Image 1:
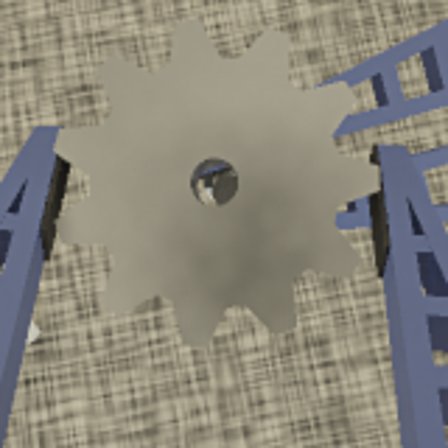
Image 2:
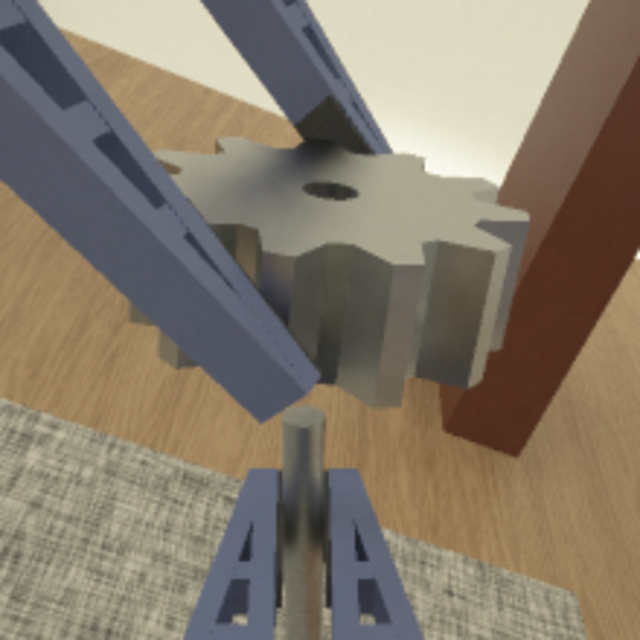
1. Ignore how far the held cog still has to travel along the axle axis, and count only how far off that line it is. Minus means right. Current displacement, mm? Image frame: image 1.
2 mm

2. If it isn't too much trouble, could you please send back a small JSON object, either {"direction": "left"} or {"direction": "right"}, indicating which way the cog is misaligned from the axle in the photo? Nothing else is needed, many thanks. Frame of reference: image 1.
{"direction": "left"}

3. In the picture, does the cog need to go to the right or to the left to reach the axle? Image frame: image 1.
It needs to go to the right.

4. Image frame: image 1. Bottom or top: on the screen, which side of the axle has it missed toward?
top

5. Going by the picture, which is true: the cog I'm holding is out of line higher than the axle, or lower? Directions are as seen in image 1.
higher

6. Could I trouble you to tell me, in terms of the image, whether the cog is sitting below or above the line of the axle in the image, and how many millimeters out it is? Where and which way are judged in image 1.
Above, 1 mm

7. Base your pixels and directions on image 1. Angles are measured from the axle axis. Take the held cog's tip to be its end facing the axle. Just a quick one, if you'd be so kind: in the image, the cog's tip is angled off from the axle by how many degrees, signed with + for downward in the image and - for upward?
+5°

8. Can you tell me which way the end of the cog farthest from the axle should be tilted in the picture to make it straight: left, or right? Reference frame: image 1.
Right
